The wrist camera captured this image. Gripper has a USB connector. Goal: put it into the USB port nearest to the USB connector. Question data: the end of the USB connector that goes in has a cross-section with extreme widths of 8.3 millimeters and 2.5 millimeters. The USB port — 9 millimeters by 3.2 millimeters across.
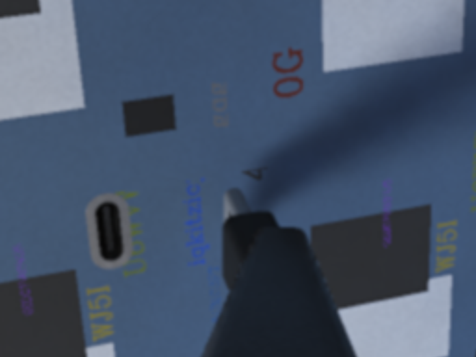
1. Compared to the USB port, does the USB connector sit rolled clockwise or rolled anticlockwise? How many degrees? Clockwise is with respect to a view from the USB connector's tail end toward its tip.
2° clockwise
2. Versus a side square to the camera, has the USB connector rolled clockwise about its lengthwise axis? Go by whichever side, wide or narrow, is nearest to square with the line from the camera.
yes
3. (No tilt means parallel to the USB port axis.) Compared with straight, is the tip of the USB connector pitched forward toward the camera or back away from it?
The tip is pitched forward toward the camera.
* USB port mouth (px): (109, 231)
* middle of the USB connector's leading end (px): (232, 213)
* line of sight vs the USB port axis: 31°
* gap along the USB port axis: 2 mm
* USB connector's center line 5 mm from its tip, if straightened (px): (242, 231)
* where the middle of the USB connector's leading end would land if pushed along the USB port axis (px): (228, 205)
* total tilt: 6°
